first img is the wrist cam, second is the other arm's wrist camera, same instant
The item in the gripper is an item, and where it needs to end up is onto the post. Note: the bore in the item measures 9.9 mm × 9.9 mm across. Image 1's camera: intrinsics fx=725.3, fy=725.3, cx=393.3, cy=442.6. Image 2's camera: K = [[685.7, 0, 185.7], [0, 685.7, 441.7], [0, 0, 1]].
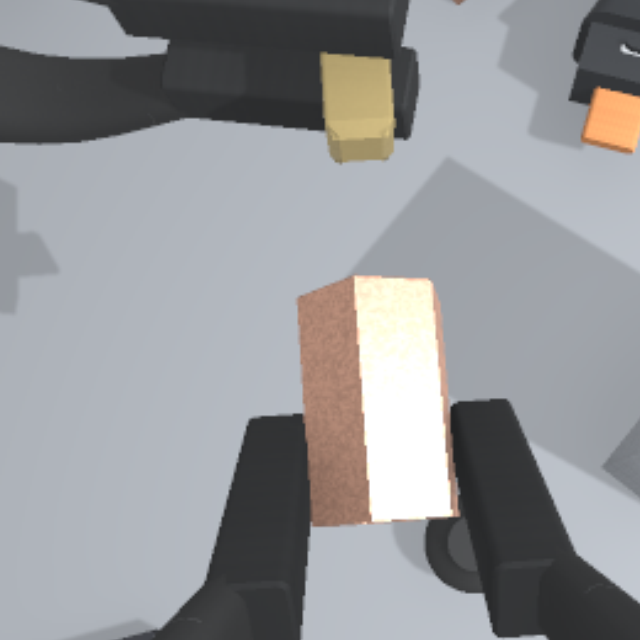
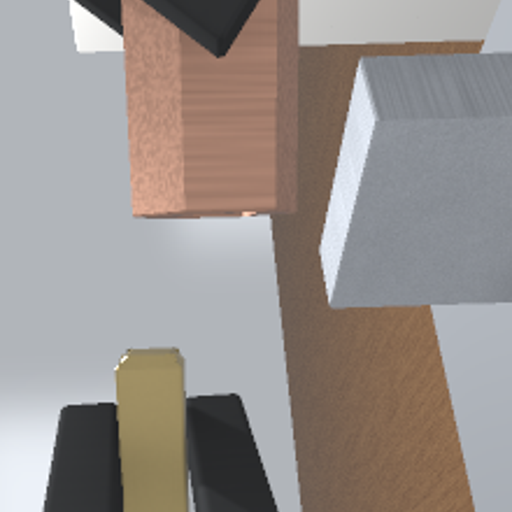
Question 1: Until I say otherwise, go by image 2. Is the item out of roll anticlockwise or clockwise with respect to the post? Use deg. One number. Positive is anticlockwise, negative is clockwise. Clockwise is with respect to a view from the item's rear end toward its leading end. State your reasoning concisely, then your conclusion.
Across its leading end, its midline runs from (137, 217) to (291, 213)
Matched to the post, that would run from (138, 218) to (294, 212)
So it's rolled about 11° anticlockwise
Final answer: 11
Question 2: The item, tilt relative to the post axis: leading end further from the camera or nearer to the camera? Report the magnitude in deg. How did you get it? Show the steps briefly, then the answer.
If it were straight, the item would be seen about 92° from end-on
It's seen about 92° from end-on
Its rear end leans 92 - 92 = 0°
Final answer: 0°
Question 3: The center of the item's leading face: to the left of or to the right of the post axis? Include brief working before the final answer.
Leading end at (215, 215), post at (150, 351)
Gap along the axis ≈ 18.5 mm
Pushed straight on, it lands at (218, 350)
Its miss has a component of 68.0 px to the right
Scale that way ≈ 6.89 px/mm
Offset = 68.0 / 6.89 = 9.9 mm
Final answer: right
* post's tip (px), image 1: (361, 150)
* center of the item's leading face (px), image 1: (371, 299)
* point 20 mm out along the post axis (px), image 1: (372, 286)
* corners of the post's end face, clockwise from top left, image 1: (331, 136), (389, 133), (389, 162), (336, 165)
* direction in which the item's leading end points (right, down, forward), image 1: [-0.08, -0.99, 0.12]
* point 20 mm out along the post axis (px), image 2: (143, 206)
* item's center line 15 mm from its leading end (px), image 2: (213, 94)
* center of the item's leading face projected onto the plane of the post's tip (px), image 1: (362, 183)
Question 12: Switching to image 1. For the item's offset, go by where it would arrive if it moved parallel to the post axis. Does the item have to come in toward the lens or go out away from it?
in
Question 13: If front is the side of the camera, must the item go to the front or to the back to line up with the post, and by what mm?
To the front, 9.9 mm.
